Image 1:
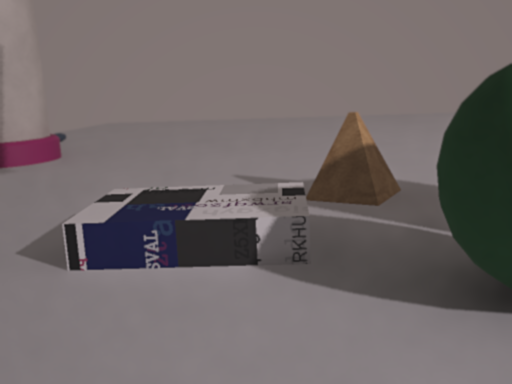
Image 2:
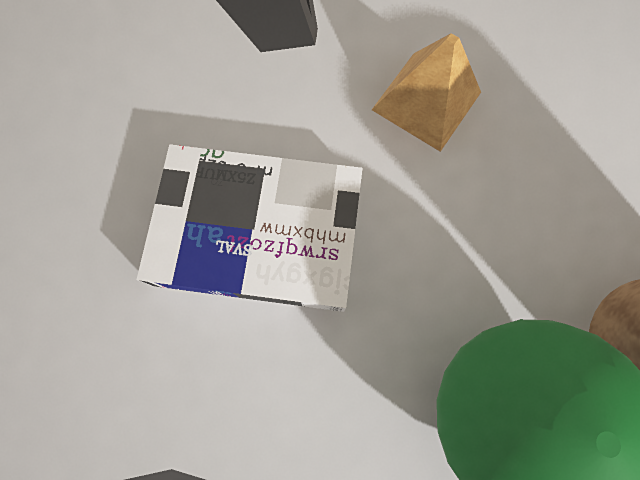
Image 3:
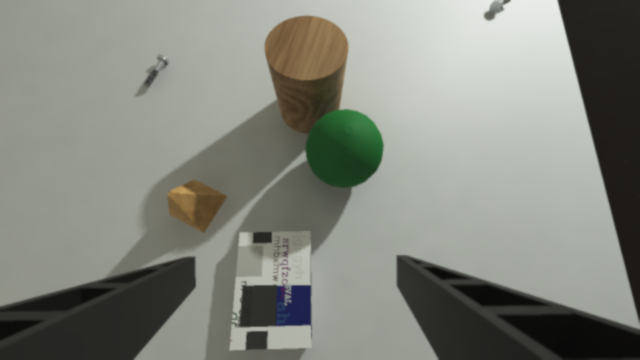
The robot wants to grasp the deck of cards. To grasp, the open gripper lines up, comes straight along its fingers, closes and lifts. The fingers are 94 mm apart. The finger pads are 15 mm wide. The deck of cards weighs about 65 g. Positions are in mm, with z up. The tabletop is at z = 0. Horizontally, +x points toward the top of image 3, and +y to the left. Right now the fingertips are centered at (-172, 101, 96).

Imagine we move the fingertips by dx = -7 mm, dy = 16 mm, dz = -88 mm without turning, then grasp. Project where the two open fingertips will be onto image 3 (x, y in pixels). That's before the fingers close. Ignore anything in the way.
(230, 272) and (342, 271)

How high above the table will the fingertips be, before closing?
7 mm

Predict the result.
It's held firmly, and lifts cleanly.

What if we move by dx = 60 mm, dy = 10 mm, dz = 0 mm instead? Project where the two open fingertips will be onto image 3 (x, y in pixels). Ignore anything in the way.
(195, 153) and (366, 153)

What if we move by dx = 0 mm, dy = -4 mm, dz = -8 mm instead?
(211, 270) and (398, 268)
